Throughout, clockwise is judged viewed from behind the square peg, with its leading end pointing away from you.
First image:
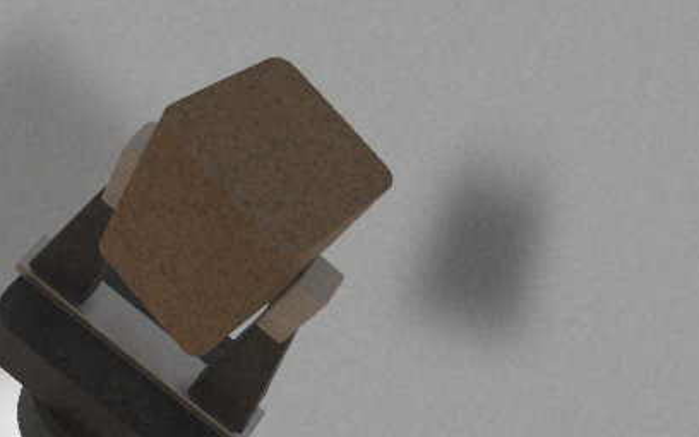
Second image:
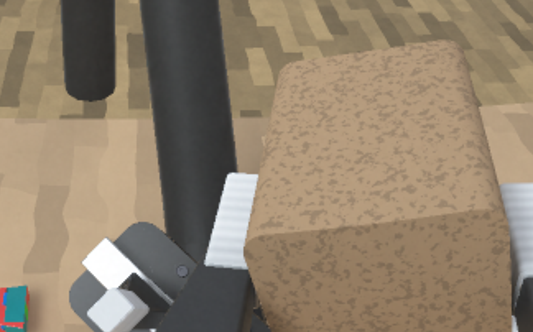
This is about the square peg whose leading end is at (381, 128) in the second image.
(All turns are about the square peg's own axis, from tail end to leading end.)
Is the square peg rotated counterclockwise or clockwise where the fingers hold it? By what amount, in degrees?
Counterclockwise, 12°
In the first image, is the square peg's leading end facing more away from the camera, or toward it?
Toward
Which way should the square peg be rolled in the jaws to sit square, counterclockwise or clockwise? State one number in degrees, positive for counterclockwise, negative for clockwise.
-12
